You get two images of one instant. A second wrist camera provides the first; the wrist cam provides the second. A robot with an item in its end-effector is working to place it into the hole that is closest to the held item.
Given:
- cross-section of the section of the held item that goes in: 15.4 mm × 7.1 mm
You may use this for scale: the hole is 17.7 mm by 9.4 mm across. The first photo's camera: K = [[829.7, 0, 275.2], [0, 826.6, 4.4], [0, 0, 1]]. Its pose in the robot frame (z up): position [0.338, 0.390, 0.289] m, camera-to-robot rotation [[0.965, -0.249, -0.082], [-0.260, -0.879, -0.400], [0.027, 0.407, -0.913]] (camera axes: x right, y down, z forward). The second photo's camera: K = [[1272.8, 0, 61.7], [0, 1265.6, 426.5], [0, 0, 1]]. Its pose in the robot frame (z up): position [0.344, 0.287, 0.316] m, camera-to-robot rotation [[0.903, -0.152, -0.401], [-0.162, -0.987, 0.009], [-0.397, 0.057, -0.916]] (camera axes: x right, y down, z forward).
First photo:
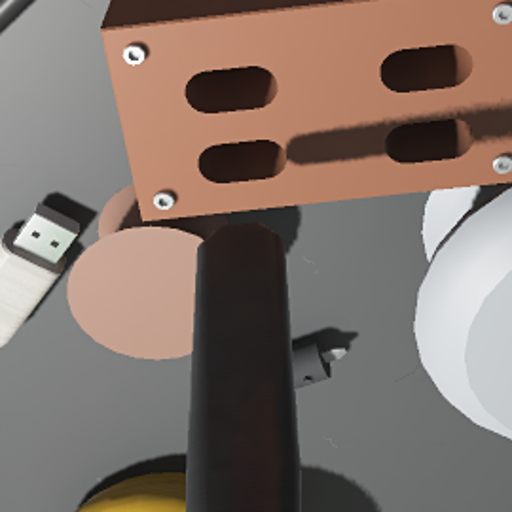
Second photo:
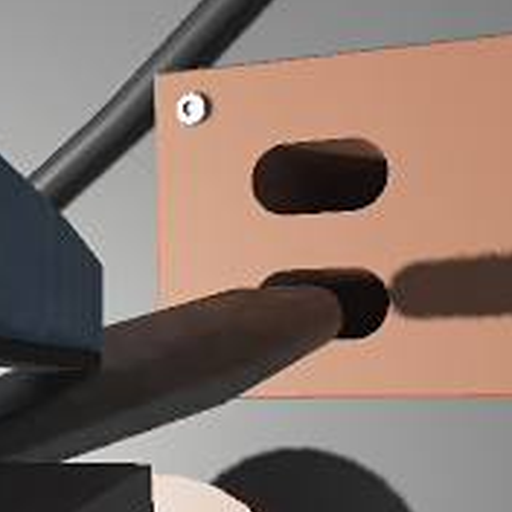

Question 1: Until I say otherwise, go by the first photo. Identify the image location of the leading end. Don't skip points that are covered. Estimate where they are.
(240, 232)

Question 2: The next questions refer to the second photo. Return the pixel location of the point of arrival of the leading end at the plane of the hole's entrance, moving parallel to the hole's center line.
(317, 318)

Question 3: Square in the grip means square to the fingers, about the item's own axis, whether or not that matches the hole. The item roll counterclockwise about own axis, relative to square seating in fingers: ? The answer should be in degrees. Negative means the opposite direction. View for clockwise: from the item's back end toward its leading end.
0

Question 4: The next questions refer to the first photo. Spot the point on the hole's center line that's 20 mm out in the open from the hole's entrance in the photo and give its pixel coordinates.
(241, 227)

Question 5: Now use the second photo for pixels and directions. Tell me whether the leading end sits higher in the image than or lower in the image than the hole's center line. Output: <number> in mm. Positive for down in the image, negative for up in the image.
2

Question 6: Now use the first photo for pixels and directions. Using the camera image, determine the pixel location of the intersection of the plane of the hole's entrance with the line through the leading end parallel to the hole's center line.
(241, 169)

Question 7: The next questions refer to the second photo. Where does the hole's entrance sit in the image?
(319, 304)

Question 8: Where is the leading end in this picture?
(282, 314)

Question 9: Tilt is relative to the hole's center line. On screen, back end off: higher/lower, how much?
Lower, 7°

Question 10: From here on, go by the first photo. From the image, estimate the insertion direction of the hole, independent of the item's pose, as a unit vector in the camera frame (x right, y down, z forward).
[-0.03, -0.41, 0.91]

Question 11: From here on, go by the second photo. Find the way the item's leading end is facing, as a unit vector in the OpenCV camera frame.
[0.39, -0.18, 0.90]

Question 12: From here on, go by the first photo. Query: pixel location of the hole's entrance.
(242, 161)

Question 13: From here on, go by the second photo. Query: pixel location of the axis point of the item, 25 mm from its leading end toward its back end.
(223, 339)

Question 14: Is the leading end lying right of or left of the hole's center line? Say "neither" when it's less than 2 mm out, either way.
neither

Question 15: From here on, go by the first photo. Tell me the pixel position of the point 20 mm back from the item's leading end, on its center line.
(241, 327)
